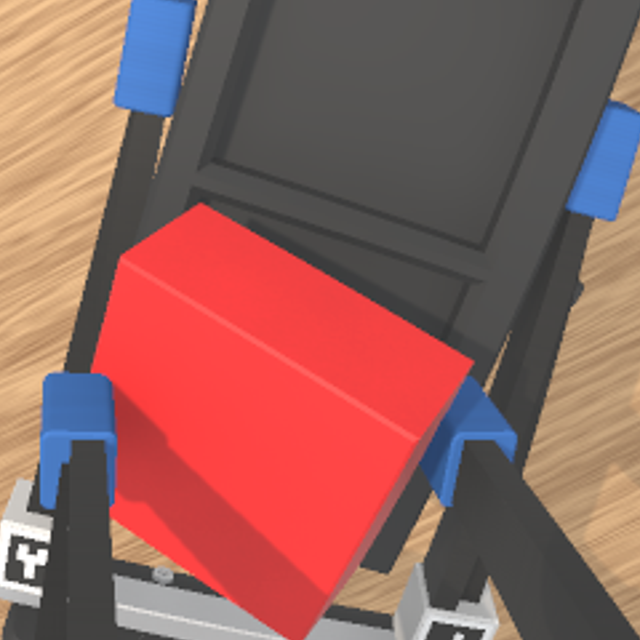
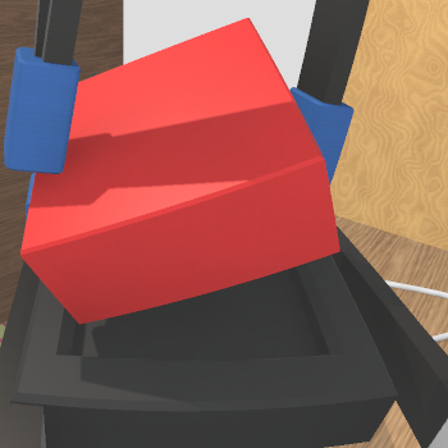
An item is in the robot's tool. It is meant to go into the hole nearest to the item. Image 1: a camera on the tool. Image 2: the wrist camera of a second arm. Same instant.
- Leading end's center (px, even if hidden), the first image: (287, 394)
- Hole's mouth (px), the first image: (290, 369)
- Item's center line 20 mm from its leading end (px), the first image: (225, 456)
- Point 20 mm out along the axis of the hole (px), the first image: (292, 425)
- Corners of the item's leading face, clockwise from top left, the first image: (204, 205), (470, 360), (357, 562), (139, 418)
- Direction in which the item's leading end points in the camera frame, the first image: [0.60, -0.41, 0.68]
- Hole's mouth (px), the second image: (194, 269)
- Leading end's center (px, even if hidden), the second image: (192, 200)
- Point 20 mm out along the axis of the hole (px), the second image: (206, 190)
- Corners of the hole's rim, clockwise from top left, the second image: (89, 206), (276, 211), (333, 347), (68, 347)
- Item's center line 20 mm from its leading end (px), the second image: (159, 128)
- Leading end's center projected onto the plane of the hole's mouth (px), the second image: (184, 260)
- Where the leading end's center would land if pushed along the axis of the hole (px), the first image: (286, 351)
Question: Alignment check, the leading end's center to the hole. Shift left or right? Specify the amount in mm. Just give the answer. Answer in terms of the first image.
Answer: Right, 0.7 mm
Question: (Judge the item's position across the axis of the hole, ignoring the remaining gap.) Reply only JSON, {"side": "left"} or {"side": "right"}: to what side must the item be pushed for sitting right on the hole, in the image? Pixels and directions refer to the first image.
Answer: {"side": "right"}
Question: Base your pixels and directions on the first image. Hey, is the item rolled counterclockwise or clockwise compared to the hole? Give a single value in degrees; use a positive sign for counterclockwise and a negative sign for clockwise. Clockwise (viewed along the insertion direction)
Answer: -1
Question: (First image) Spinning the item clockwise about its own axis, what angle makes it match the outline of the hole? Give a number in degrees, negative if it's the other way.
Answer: -1
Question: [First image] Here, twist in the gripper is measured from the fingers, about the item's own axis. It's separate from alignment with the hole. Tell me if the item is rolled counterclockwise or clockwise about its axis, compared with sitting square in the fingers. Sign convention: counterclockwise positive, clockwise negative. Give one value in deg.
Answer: -11
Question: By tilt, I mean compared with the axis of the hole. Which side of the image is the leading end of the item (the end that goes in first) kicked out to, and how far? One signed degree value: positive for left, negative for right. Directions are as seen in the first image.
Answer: -28°
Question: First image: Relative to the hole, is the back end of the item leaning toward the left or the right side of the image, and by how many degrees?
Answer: Toward the left side, 28 degrees
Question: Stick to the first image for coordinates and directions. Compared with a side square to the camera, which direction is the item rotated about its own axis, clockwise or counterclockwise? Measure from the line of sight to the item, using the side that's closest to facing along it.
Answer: Counterclockwise
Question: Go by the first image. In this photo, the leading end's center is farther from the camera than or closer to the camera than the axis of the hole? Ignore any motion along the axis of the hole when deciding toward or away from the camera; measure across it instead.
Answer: Closer
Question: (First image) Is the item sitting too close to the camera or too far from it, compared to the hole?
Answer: Too close
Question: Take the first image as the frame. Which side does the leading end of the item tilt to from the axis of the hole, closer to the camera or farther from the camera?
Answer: Closer
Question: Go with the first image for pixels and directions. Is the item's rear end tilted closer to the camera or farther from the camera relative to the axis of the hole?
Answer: Farther
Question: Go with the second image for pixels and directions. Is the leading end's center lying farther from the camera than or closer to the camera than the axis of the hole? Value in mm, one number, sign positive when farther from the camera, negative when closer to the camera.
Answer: 2.7
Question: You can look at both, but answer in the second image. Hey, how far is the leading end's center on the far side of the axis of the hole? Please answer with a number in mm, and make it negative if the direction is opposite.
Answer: 2.7
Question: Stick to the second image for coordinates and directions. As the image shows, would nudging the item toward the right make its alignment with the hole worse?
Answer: No
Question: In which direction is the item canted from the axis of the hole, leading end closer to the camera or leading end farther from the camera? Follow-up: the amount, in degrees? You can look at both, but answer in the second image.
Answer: Farther, 18°
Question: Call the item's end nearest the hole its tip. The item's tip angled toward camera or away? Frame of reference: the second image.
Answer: away
